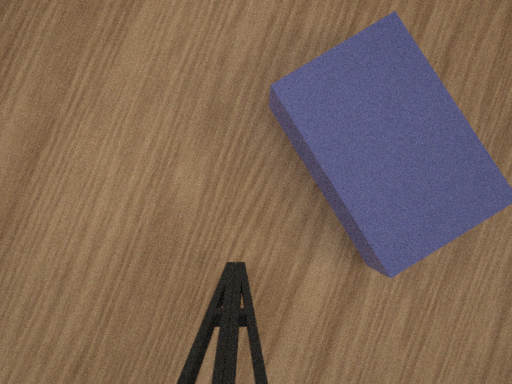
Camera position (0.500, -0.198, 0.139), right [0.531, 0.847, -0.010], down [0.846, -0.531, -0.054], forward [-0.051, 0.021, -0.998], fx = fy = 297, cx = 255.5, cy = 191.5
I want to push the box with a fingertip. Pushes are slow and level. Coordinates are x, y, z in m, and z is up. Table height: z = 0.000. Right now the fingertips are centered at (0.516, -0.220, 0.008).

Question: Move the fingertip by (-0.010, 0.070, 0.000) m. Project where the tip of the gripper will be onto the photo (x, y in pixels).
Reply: (358, 164)

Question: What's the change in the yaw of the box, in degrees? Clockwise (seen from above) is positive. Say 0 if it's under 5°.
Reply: 0
